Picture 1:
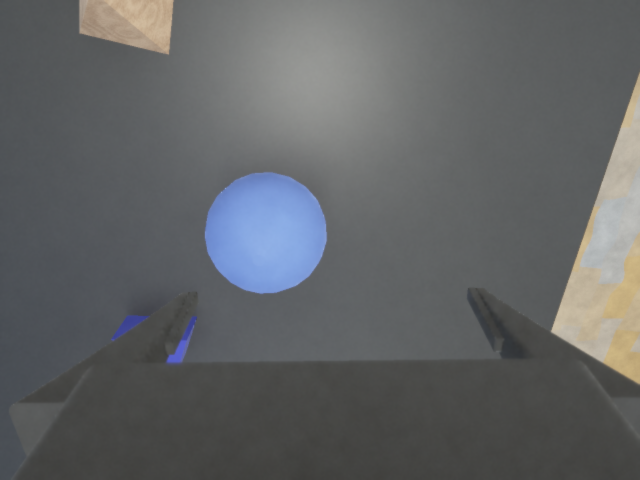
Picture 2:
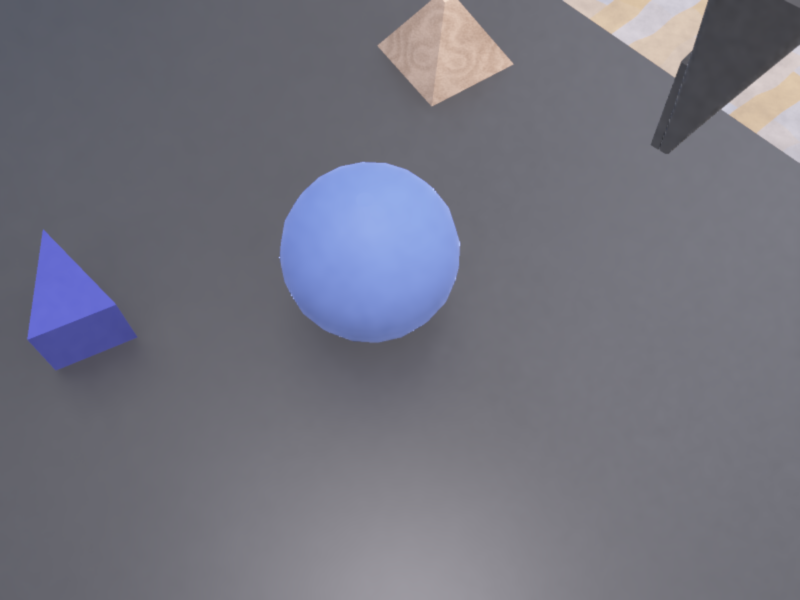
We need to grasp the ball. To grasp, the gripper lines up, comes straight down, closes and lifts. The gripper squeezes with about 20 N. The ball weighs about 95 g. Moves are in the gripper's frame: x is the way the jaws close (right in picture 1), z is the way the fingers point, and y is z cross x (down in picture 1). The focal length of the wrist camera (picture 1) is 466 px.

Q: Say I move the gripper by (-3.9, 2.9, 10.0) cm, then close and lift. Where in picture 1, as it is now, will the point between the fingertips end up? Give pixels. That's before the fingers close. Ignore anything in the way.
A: (260, 246)

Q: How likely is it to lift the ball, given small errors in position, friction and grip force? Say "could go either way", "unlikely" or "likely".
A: likely
